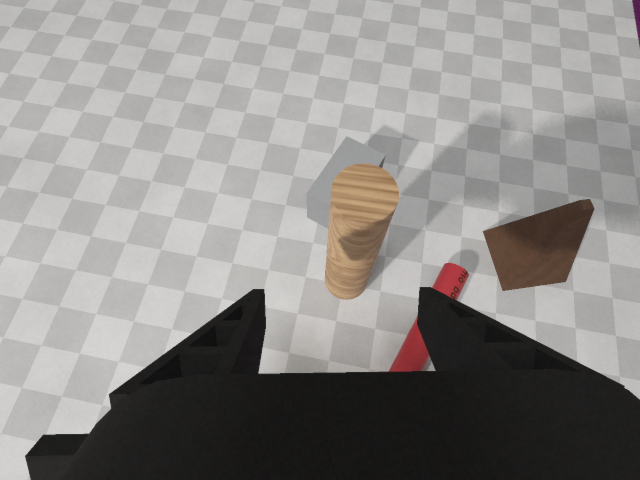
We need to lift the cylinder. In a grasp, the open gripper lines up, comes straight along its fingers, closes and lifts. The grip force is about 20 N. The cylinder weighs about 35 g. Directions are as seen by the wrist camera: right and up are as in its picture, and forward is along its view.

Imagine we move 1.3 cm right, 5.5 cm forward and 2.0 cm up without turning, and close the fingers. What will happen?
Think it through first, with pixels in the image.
Open fingertips: [307, 245] and [417, 244]
Their height above the table: 6.5 cm
Way in: clear.
The fingers overlap it by 2.0 cm from their tips.
Width at the pads: 2.5 cm
Once gripped, the pads press on it about 5° from head-on.
Weight: about 35 g
Center of mass: [353, 245]
The pads can hold that.
Answer: It's held firmly, and lifts cleanly.

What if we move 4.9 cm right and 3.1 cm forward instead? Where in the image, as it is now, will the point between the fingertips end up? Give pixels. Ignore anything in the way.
[455, 295]

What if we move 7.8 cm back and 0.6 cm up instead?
[368, 345]

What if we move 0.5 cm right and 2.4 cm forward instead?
[351, 297]

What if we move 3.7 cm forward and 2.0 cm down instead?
[337, 339]
